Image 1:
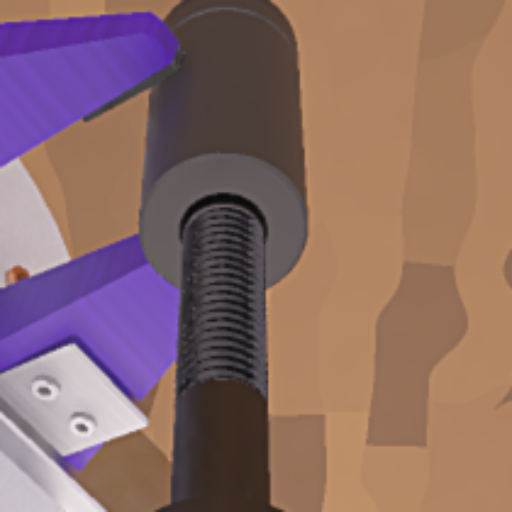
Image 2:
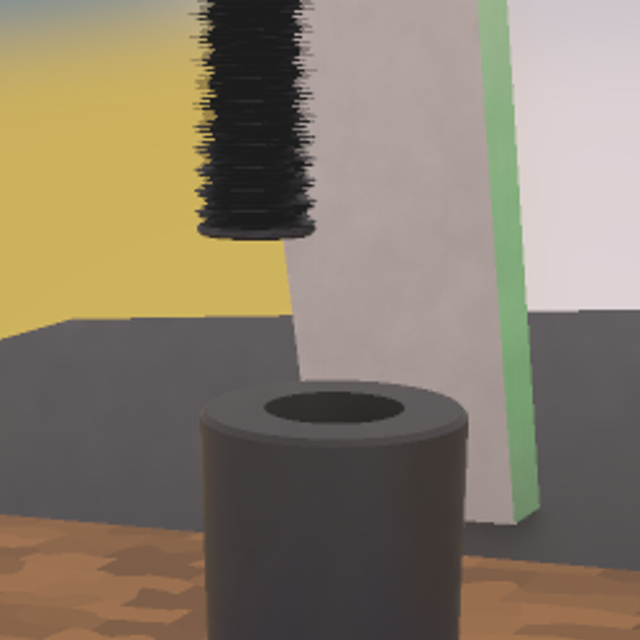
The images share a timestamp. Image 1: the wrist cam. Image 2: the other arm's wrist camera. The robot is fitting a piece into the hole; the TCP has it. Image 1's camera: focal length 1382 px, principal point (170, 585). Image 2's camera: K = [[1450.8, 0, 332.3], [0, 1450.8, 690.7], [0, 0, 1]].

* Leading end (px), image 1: (223, 237)
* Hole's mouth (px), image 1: (223, 232)
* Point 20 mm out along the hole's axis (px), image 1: (221, 353)
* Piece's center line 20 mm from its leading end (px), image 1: (221, 371)
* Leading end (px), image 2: (256, 233)
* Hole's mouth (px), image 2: (334, 407)
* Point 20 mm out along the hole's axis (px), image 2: (336, 75)
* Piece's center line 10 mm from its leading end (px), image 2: (253, 65)
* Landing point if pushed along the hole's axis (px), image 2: (258, 394)
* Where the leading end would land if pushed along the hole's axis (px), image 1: (224, 177)

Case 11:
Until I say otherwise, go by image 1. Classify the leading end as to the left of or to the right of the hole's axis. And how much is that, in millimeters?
0.0 mm

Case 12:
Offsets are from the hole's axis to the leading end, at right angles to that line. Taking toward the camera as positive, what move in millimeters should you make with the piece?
-6.3 mm
